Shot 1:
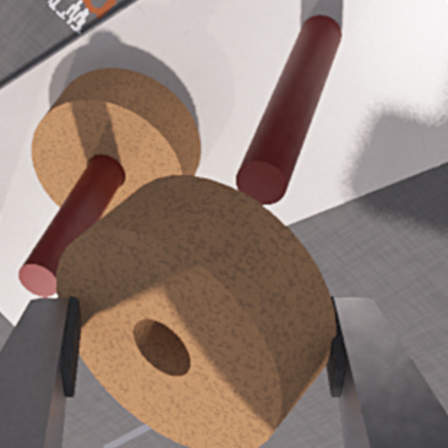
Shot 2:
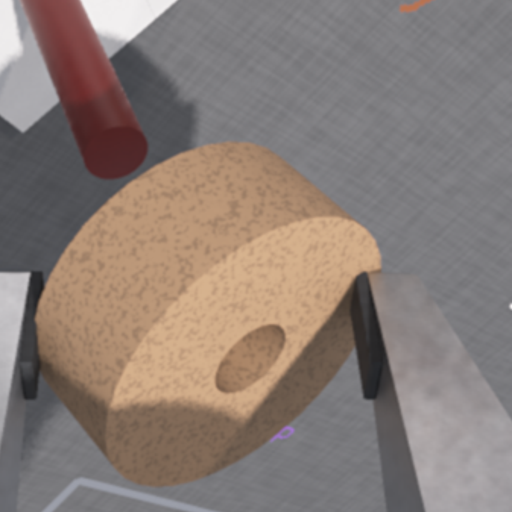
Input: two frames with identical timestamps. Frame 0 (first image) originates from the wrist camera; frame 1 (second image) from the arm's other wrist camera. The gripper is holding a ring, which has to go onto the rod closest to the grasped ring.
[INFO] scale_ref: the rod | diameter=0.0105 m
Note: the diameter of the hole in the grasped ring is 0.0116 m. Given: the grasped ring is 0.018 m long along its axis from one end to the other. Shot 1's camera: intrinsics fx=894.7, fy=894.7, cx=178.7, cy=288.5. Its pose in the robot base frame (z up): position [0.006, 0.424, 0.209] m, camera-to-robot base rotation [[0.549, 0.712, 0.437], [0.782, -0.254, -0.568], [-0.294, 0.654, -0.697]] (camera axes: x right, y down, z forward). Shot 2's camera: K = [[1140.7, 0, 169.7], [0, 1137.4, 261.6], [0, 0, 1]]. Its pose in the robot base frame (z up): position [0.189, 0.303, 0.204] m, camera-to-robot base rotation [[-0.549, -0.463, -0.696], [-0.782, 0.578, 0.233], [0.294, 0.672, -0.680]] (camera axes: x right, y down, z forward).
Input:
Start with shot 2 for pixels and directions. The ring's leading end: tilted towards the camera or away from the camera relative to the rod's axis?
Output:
towards
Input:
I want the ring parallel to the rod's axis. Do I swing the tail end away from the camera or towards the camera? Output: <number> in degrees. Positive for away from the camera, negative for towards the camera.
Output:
-6
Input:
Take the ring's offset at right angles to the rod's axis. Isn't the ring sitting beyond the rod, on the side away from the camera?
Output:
No
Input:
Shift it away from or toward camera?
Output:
Away
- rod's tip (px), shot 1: (261, 183)
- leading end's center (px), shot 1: (221, 288)
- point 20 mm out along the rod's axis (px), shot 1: (235, 246)
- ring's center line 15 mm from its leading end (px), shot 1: (171, 338)
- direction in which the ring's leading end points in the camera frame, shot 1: [0.57, -0.55, 0.61]
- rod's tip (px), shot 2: (116, 153)
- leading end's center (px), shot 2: (172, 278)
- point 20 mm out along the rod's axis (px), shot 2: (152, 236)
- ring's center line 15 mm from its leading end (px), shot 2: (238, 346)
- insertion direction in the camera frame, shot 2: [-0.29, -0.67, 0.68]
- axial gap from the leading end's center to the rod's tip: 30 mm
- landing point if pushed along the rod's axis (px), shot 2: (115, 147)
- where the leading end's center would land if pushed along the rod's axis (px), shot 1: (260, 188)
